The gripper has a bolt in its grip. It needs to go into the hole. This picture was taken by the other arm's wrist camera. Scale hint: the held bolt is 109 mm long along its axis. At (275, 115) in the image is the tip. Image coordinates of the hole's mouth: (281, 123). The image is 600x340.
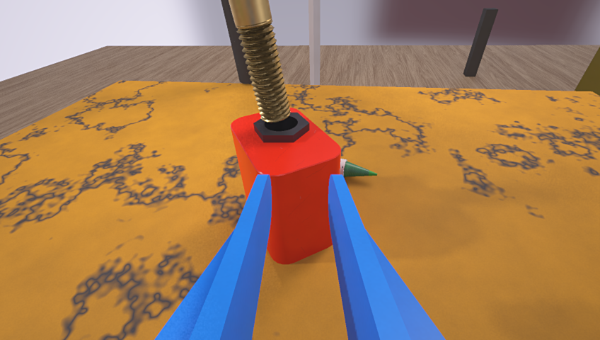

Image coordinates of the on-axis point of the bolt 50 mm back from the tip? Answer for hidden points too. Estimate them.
(256, 31)

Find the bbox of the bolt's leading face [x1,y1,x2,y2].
[262, 108, 289, 122]

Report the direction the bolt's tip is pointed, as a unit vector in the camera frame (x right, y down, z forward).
[0.16, 0.77, 0.62]

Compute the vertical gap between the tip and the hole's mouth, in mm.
3 mm

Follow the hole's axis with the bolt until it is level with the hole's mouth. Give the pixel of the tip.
(276, 119)

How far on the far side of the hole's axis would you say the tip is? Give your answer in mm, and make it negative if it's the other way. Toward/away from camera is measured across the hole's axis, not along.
+5

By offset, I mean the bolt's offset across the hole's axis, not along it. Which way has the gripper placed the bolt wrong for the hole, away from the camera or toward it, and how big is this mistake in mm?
Away from the camera, 5 mm.

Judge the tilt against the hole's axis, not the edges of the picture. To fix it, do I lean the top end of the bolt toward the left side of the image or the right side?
Right side

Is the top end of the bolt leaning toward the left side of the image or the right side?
Left side

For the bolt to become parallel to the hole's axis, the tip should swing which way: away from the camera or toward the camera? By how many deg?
toward, 1°
